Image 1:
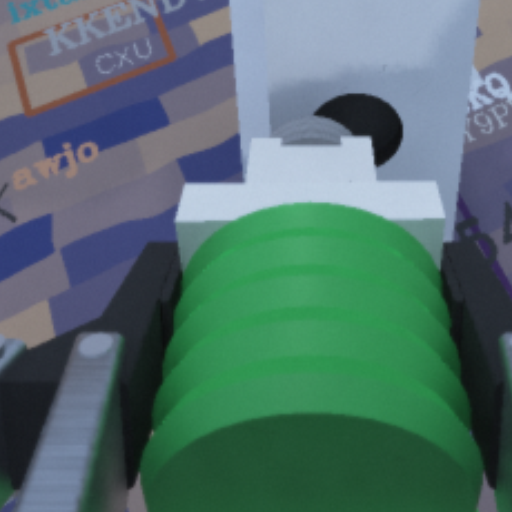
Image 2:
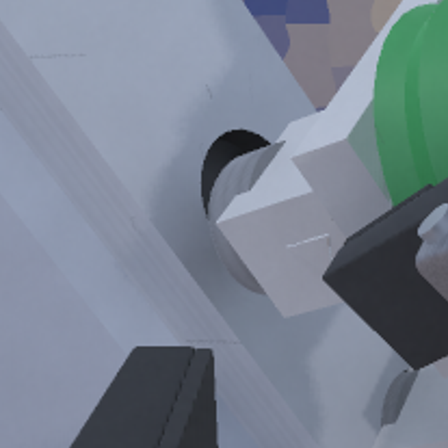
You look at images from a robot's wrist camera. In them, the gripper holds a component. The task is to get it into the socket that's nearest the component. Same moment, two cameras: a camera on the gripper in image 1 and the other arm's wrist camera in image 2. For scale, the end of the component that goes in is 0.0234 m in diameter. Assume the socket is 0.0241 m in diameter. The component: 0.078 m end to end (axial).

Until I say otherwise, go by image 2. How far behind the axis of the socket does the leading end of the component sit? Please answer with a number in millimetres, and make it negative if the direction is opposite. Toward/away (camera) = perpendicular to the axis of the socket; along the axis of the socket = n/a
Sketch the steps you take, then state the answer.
Image 2: tip at x=258, y=225, socket at x=251, y=196
Image 1: tip at x=311, y=154, socket at x=355, y=134
Let g be the gap along the axis, d the offset away from image 2's camera, and s the offset downward in image 2
s ≈ 5.0 mm
In image 2 it looks -0.4 mm out along the axis: 0.75 g + 0.66 d - 0.01 s = -0.4
In image 1 it looks -10.8 mm across the axis (right is positive): 0.84 d - 0.54 s = -10.8
Solving: g = 8.0 mm, d = -9.6 mm
Final answer: -9.6
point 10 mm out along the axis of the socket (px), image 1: x=357, y=158
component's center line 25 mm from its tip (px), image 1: x=311, y=229
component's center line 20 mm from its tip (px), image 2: x=351, y=195
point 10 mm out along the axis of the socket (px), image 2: x=294, y=181
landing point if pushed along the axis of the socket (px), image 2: x=223, y=236
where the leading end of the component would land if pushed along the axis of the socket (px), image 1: x=311, y=135
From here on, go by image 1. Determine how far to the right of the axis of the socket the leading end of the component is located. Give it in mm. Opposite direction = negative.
-10.9
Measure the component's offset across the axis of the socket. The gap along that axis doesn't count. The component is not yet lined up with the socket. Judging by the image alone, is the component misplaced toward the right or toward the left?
Toward the left
